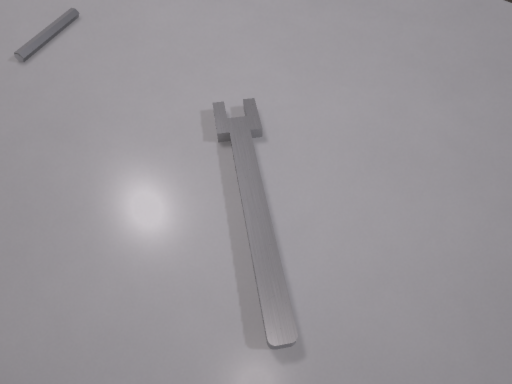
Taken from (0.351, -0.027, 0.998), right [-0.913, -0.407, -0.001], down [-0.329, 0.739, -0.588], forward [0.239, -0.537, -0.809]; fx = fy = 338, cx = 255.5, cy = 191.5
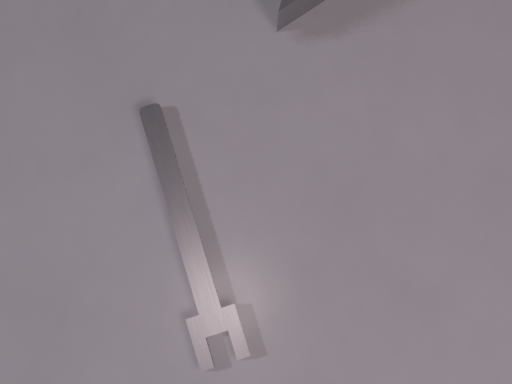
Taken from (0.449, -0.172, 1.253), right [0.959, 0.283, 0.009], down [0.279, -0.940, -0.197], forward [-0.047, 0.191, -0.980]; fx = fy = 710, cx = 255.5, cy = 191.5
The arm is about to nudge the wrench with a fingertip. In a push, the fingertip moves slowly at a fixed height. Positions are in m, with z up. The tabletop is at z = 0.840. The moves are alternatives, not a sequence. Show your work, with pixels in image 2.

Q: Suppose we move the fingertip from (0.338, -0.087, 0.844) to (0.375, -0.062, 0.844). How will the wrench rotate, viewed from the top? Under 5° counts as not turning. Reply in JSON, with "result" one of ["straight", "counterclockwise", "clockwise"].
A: Center of mass: (189, 242)
Path: (111, 140) to (182, 119)
Looking along the push, its line passes 0.073 m left of the center of mass.
Pushing on the left turns it clockwise.
Answer: {"result": "clockwise"}

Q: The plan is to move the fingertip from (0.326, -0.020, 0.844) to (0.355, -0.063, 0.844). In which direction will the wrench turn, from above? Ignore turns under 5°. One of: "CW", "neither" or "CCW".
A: Center of mass: (189, 242)
Path: (127, 35) to (150, 111)
The line of the push goes through the center of mass.
That leaves almost no lever to turn it.
Answer: neither

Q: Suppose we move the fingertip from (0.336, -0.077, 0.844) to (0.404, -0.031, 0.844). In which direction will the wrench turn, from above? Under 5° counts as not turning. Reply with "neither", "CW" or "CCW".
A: Center of mass: (189, 242)
Path: (112, 124) to (244, 85)
Looking along the push, its line passes 0.082 m left of the center of mass.
Pushing on the left turns it clockwise.
Answer: CW

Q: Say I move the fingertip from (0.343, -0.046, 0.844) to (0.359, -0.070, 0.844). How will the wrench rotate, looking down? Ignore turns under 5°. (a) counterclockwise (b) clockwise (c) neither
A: Center of mass: (189, 242)
Path: (139, 80) to (152, 124)
Looking along the push, its line passes 0.001 m right of the center of mass.
That leaves almost no lever to turn it.
Answer: c
